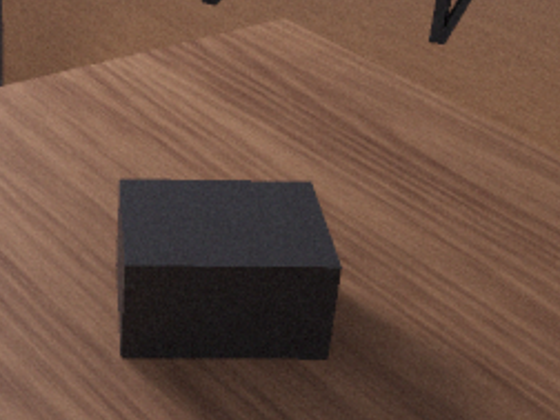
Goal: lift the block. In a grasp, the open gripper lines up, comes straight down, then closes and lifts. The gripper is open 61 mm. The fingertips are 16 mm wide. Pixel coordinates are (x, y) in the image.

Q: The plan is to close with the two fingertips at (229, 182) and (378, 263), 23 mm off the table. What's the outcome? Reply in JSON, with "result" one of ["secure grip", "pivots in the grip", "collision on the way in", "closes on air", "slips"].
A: {"result": "slips"}
